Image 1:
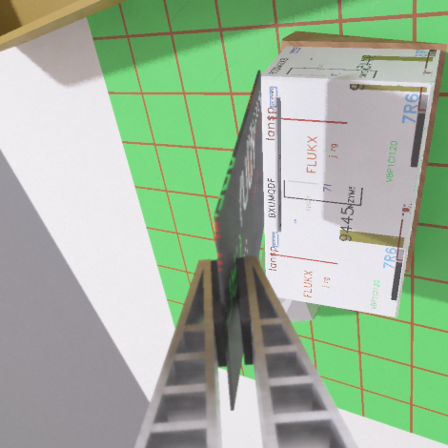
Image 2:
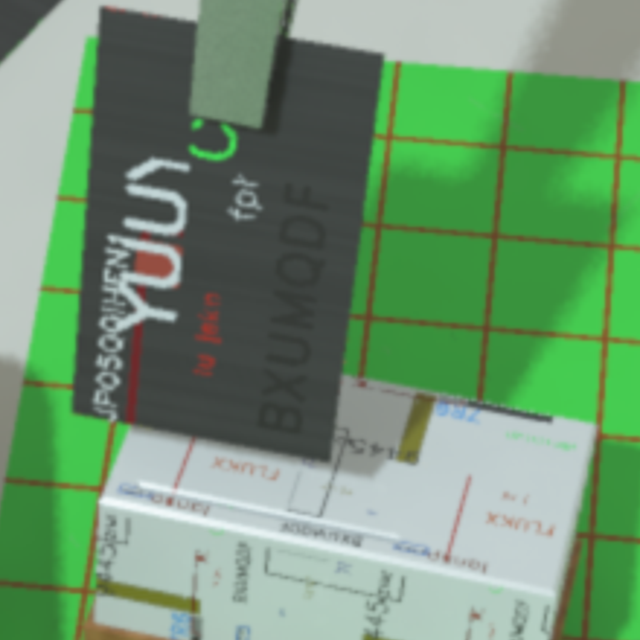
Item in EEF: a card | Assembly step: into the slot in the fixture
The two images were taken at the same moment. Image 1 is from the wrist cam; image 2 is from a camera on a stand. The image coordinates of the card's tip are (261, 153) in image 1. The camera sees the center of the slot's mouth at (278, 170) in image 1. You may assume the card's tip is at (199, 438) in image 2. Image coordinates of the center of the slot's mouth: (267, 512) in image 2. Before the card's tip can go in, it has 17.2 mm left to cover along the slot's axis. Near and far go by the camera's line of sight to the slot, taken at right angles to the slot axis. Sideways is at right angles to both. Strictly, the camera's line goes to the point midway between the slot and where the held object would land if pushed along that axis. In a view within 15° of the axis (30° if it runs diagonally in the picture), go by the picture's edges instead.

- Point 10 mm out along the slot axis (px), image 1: (271, 183)
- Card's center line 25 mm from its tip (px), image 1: (254, 188)
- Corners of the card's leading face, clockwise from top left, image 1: (258, 74), (261, 74), (264, 219), (262, 219)
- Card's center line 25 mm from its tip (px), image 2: (211, 327)
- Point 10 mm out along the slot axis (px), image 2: (270, 476)
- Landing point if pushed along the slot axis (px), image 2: (195, 501)
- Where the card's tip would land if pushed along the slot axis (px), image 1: (275, 132)
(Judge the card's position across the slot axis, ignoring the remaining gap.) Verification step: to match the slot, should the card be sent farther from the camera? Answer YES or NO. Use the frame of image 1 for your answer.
YES
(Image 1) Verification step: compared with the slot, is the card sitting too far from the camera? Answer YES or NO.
NO
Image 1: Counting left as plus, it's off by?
8.4 mm
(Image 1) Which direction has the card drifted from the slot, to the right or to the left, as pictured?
It has drifted to the left.
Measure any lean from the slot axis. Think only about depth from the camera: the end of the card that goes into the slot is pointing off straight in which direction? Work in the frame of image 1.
Away from the camera
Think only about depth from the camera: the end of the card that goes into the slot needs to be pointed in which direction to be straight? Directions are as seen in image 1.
Toward the camera
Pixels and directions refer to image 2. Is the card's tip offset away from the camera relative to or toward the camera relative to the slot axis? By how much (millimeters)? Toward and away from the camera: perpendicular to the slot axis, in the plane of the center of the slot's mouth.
1.5 mm away
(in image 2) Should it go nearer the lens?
Yes
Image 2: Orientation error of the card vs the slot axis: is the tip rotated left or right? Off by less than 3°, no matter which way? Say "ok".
ok
